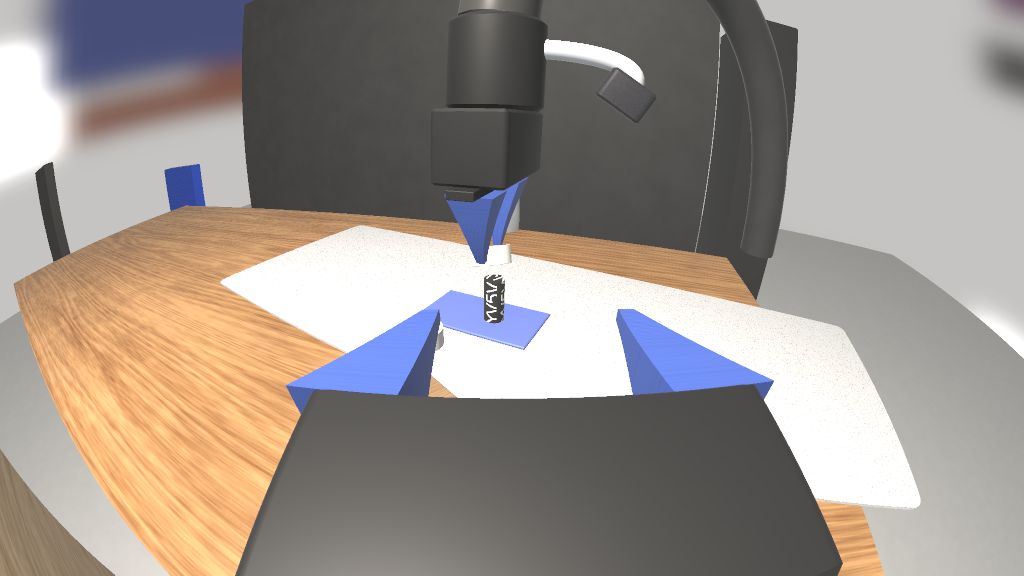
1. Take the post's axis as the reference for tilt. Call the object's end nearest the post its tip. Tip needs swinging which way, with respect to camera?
Away from the camera.
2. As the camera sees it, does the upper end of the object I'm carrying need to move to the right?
Yes
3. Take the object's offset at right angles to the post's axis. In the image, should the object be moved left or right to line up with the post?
Right
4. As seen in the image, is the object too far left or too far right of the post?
Too far left
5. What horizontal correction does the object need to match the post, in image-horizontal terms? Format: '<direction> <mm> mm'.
right 2.2 mm
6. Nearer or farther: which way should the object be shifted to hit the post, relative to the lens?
Nearer
